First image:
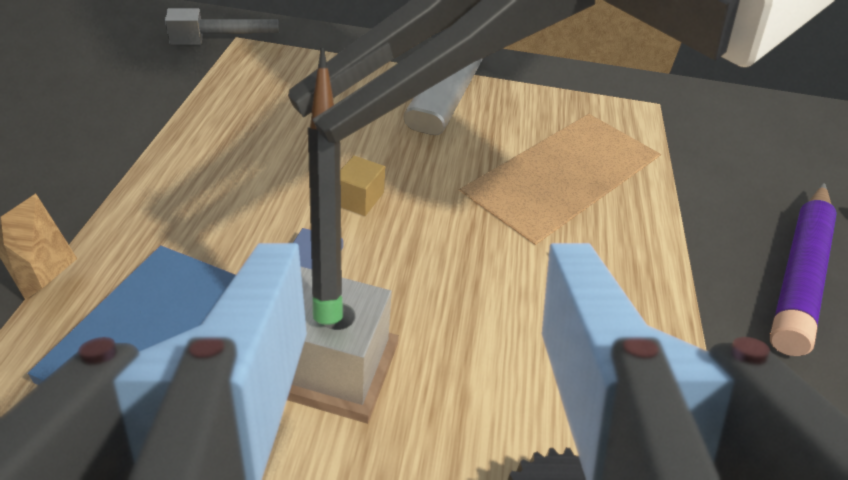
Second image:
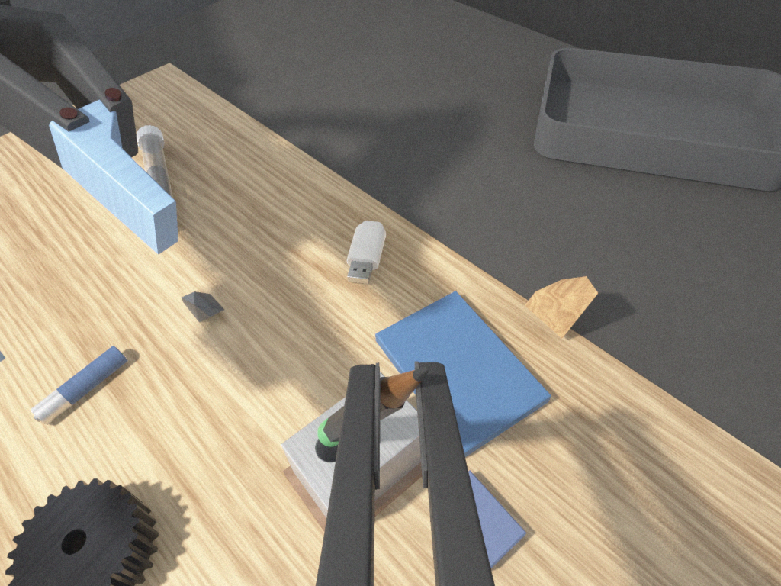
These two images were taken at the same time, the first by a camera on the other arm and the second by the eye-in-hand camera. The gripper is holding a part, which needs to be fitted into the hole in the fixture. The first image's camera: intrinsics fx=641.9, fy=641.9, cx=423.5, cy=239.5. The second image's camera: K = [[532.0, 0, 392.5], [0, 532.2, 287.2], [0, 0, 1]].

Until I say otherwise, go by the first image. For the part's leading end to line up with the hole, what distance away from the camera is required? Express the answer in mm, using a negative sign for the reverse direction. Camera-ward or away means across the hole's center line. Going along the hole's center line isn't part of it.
3

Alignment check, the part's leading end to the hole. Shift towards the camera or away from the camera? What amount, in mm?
3 mm away

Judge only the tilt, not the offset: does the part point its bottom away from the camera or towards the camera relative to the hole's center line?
towards

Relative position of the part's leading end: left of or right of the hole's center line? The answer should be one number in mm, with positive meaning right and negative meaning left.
-4
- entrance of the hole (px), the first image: (337, 316)
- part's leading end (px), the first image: (327, 319)
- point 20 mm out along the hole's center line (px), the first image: (337, 278)
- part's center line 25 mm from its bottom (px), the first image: (326, 251)
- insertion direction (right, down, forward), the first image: [-0.08, 0.71, 0.70]
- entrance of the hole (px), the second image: (331, 446)
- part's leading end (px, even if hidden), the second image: (329, 433)
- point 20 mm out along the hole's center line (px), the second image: (325, 424)
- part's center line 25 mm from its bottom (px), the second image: (348, 420)
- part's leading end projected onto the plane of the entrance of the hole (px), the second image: (330, 435)
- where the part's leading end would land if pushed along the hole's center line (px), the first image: (327, 322)

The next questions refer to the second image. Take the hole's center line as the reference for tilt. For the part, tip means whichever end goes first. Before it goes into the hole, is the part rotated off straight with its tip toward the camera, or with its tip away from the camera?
It's rotated with its tip away from the camera.

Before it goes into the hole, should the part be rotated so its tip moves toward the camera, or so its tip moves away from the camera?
It should be rotated so its tip moves toward the camera.
